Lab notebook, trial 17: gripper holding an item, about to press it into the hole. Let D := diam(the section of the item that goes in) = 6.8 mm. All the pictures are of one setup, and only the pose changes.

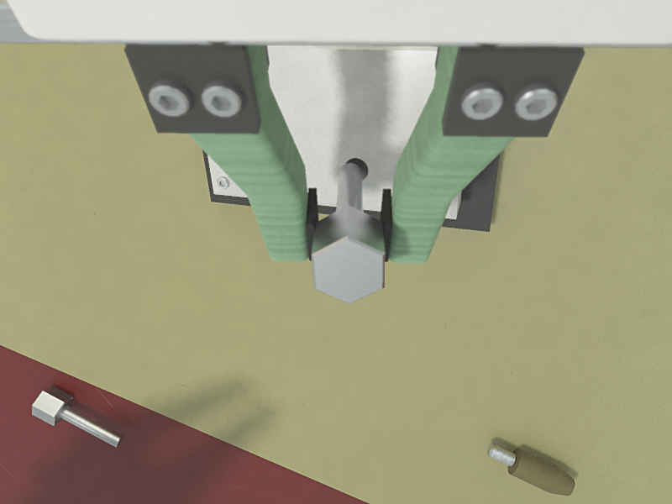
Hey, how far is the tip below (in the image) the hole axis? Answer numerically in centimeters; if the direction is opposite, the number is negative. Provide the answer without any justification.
0.1
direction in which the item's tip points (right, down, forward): [0.03, -0.53, 0.84]

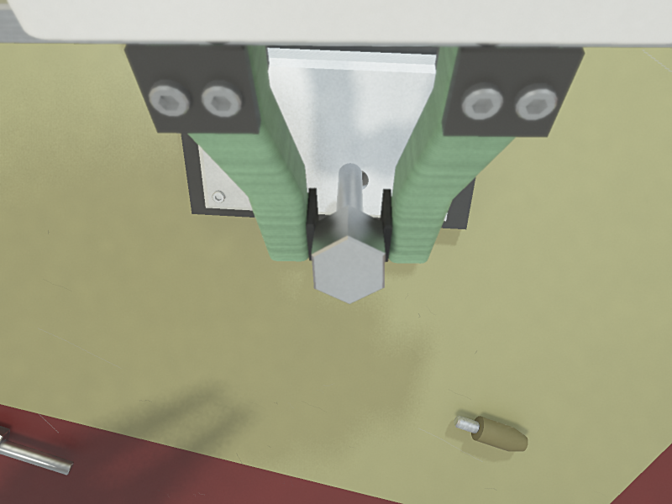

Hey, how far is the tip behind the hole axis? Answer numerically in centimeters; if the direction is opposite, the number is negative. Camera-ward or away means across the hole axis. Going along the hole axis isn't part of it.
-0.6
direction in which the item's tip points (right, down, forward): [0.03, -0.53, 0.84]

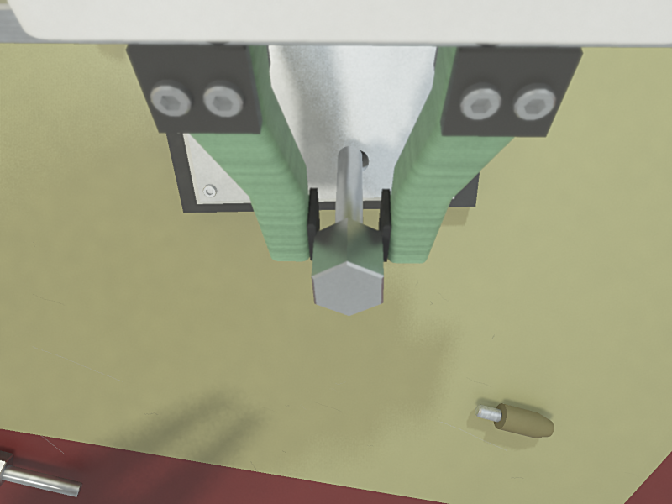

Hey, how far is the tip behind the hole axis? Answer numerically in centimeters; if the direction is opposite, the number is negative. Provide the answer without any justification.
-0.3
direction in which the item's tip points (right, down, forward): [0.03, -0.70, 0.71]

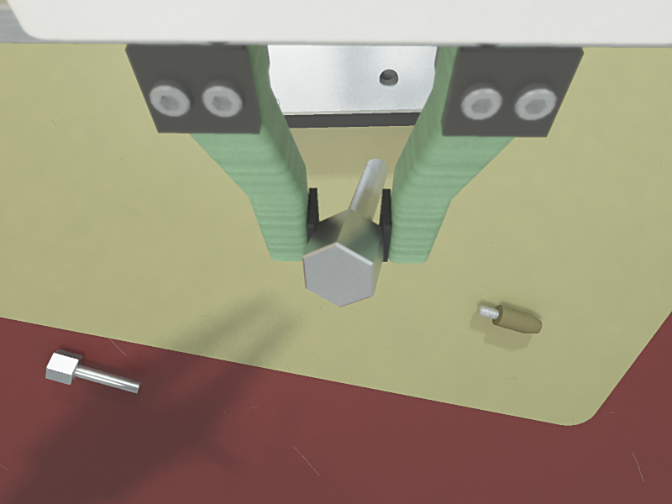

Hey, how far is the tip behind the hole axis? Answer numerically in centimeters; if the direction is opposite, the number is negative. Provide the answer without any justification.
0.8
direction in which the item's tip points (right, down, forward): [0.22, -0.57, 0.79]

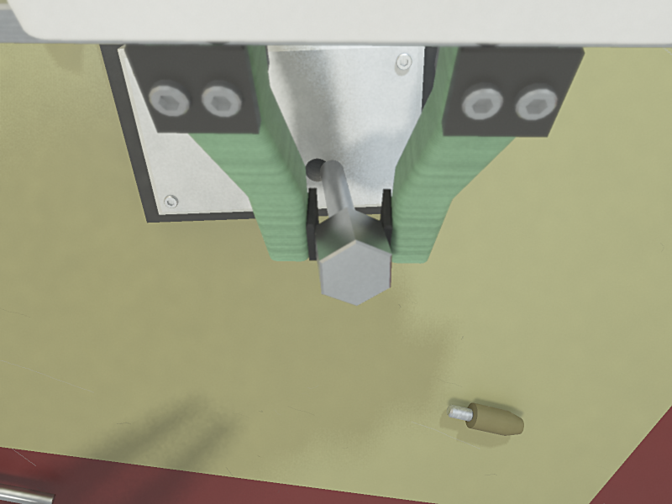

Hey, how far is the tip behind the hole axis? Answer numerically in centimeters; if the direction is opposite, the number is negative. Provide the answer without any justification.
0.0
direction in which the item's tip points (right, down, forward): [-0.11, -0.56, 0.82]

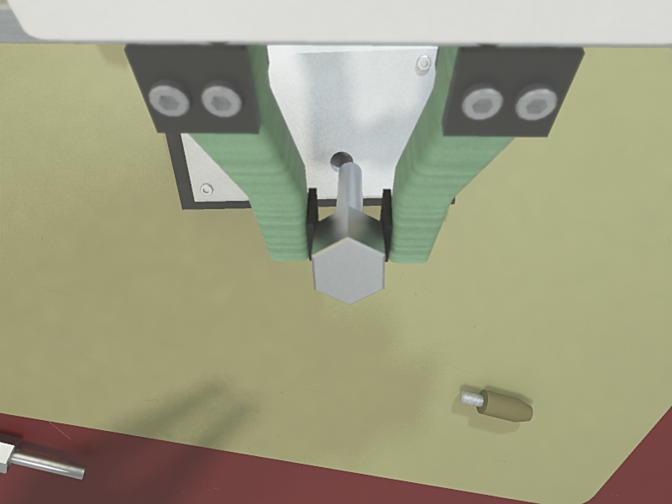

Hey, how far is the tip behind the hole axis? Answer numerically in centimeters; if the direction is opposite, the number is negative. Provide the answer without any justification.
-0.3
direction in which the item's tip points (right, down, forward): [0.03, -0.54, 0.84]

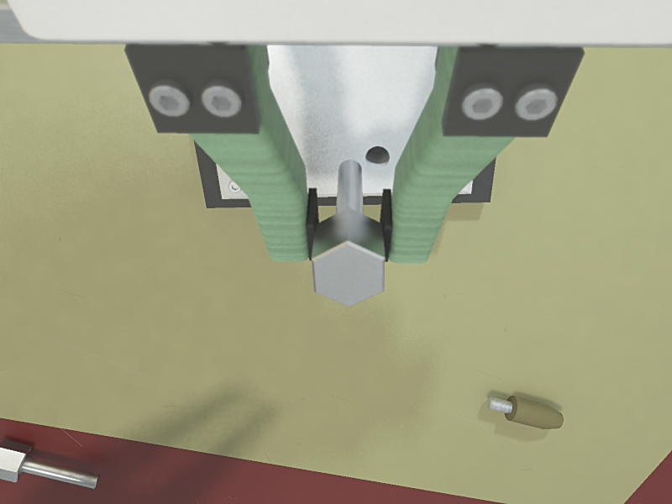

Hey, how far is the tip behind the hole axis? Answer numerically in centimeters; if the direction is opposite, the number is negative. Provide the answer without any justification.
0.0
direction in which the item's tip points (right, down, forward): [0.03, -0.57, 0.82]

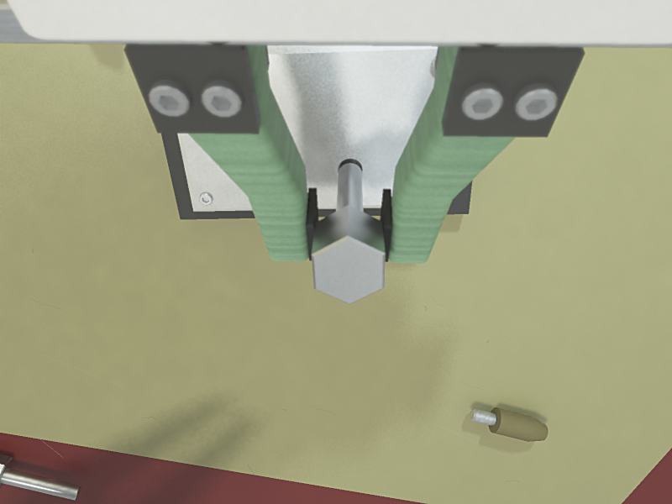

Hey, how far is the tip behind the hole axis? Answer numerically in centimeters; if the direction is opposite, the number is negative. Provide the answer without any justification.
0.0
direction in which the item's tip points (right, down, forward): [0.03, -0.53, 0.84]
